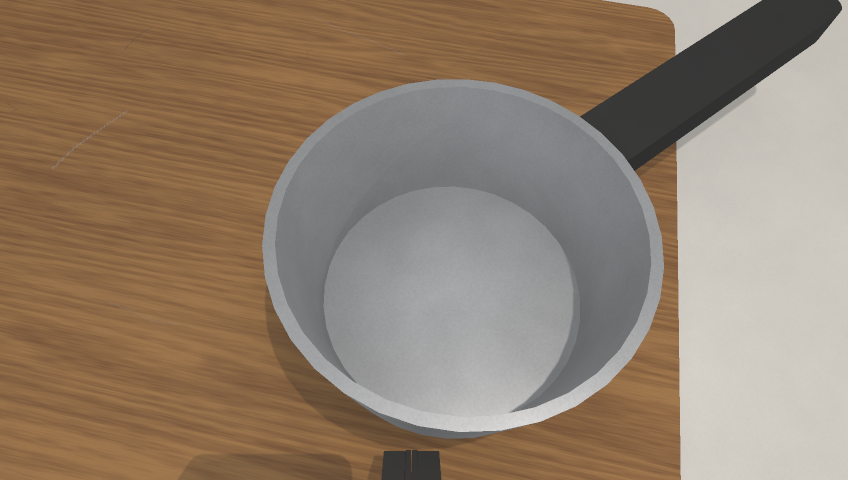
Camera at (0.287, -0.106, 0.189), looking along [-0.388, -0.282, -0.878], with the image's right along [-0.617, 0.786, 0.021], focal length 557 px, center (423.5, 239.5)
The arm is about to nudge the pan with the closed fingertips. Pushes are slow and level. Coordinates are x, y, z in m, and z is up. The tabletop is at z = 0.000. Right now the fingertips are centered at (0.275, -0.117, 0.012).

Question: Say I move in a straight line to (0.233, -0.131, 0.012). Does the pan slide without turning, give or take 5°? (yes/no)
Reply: yes
